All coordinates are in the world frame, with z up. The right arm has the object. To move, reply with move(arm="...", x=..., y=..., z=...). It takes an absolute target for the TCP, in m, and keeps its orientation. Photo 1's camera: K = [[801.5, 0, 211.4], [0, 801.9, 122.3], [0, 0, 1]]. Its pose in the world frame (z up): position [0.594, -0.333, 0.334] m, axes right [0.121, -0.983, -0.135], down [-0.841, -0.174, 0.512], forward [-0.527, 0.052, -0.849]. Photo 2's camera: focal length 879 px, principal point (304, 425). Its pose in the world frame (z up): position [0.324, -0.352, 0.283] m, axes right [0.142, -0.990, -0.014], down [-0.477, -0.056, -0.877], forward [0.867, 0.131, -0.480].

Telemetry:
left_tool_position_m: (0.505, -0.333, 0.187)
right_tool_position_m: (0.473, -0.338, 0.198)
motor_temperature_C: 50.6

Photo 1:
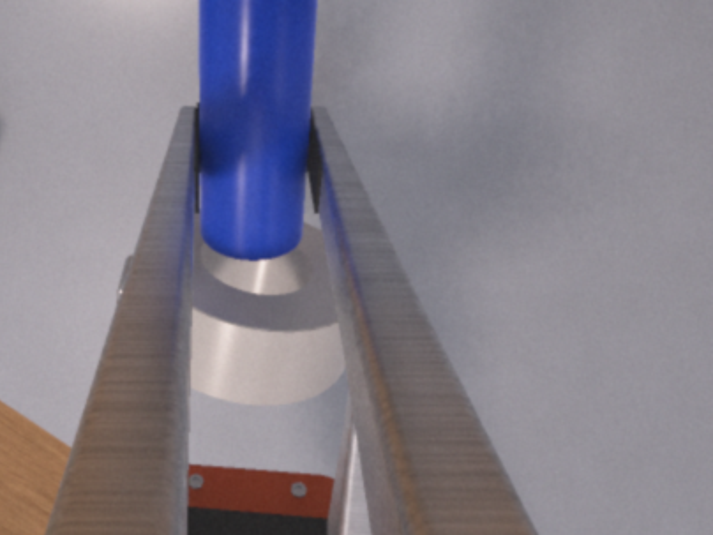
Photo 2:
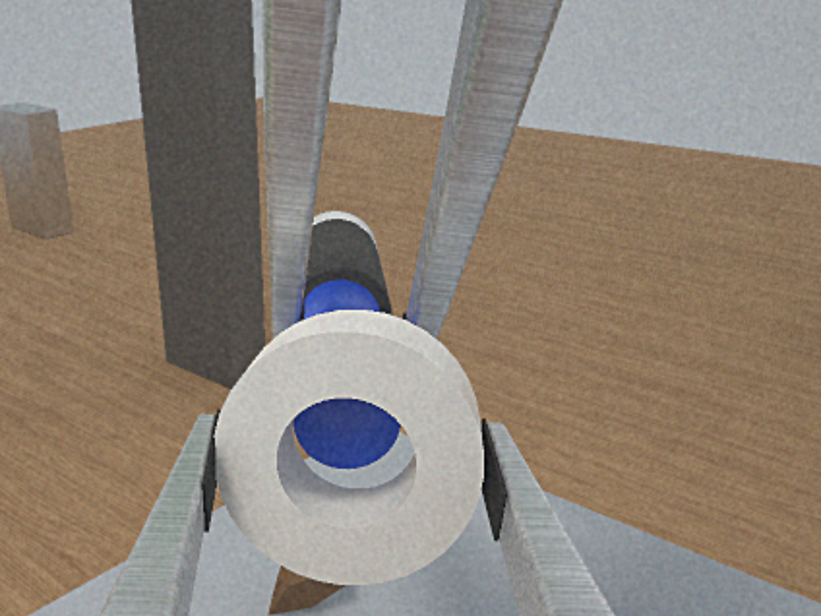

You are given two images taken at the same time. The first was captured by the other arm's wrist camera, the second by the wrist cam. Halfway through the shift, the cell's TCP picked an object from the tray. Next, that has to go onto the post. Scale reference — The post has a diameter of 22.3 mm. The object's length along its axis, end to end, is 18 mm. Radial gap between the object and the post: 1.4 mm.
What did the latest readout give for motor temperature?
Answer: 50.6 C

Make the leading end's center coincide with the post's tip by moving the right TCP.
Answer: move(arm="right", x=0.480, y=-0.336, z=0.196)
